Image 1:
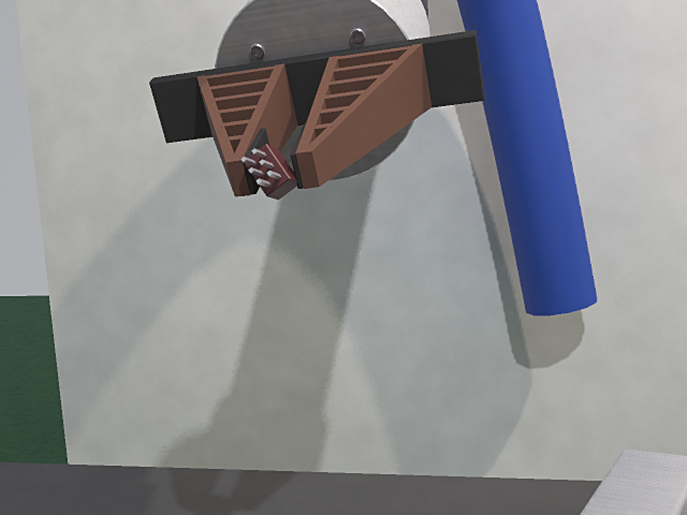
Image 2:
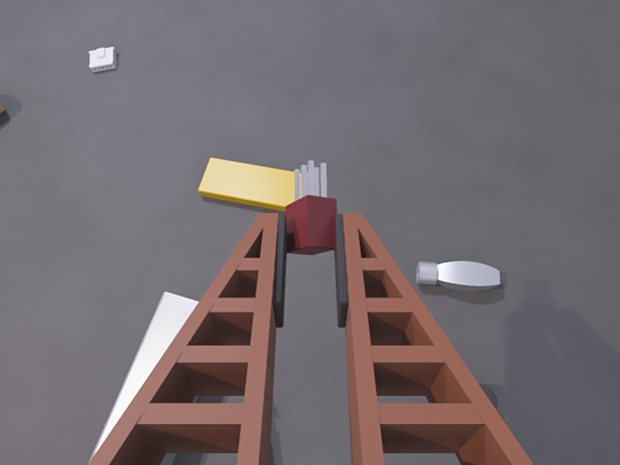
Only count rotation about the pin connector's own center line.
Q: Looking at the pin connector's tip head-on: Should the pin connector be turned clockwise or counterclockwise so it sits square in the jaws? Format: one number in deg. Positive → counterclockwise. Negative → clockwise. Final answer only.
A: -30
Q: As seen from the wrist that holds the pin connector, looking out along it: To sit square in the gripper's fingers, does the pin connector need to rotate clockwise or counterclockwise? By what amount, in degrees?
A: Counterclockwise, 30°
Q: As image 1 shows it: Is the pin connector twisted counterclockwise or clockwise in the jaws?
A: Counterclockwise
